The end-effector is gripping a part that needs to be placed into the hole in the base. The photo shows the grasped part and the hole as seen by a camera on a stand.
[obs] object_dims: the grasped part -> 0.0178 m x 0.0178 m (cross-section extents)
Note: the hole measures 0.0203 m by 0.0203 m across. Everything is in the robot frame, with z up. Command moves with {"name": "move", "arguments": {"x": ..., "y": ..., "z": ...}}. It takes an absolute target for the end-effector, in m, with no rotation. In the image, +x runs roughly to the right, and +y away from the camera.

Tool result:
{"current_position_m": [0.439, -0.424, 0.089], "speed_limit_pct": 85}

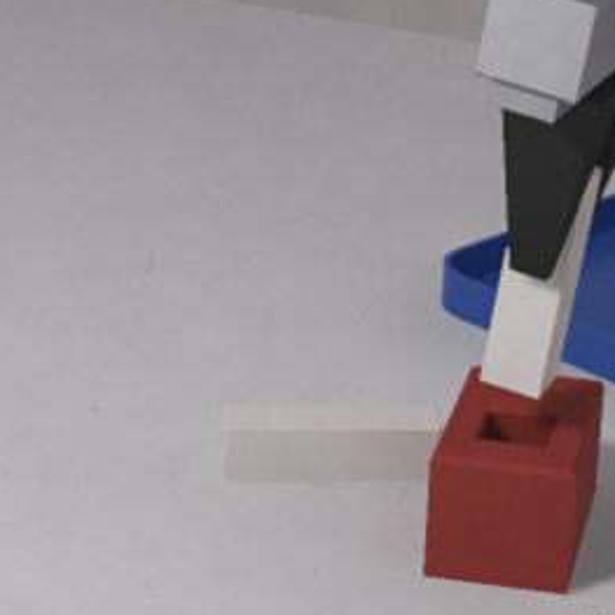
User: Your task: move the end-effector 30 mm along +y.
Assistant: {"name": "move", "arguments": {"x": 0.439, "y": -0.394, "z": 0.089}}
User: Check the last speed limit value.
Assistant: 85%
